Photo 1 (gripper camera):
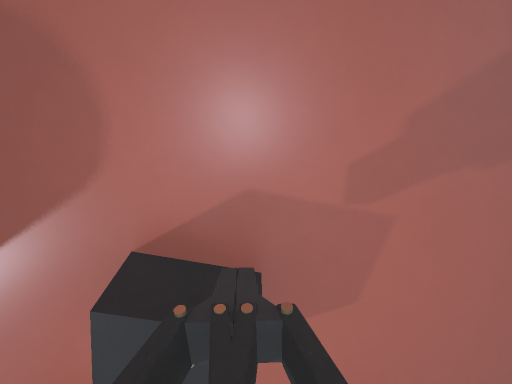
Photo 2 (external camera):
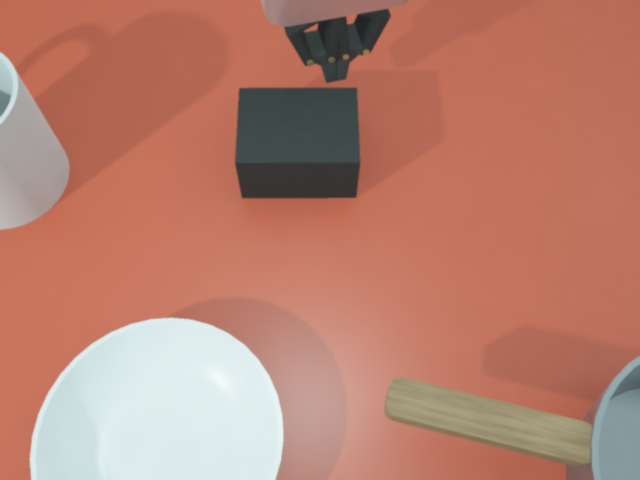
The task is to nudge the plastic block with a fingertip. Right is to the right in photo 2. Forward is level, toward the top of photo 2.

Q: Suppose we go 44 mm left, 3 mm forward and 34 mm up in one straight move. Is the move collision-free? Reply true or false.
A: true
